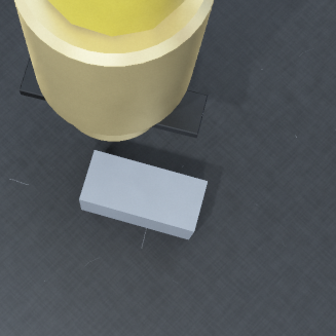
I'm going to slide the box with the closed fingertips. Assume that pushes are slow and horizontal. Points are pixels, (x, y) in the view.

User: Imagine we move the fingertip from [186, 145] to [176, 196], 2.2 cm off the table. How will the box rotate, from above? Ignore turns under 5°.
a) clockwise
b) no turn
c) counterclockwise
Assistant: a

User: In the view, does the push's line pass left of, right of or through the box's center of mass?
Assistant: Right of it

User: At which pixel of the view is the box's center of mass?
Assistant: [142, 195]

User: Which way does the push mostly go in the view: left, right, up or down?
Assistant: down
